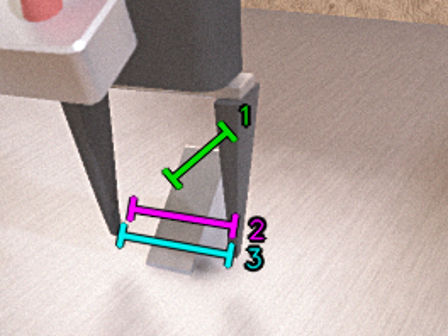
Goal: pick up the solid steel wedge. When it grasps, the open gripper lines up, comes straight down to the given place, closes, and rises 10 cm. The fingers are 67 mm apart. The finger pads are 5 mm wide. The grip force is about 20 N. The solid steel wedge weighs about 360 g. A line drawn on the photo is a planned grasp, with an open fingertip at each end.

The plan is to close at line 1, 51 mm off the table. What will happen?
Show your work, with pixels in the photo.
Open fingertips: (172, 178) and (227, 131)
Way in: clear.
Between the pads: nothing. They close 3 mm short of it.
Answer: The fingers miss it, and close on air.
